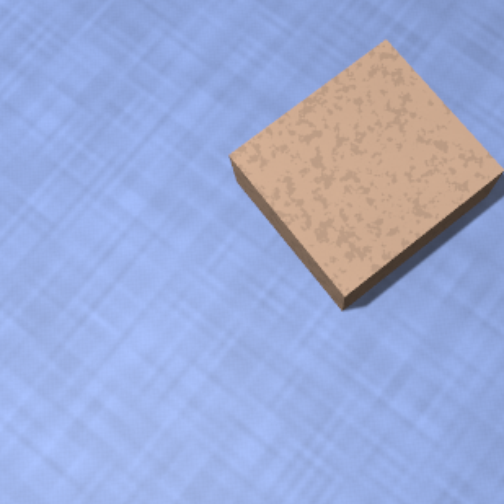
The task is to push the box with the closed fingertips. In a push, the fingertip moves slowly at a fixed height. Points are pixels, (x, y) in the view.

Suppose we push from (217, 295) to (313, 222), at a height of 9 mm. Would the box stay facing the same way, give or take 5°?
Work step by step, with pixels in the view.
In the view, it goes mostly right.
The center of mass is at (364, 176). Projected to the push's height, it's at (363, 180).
The push's line passes through the center of mass.
Pushing right, through the center of mass, slides it with almost no turn.
Answer: Yes.
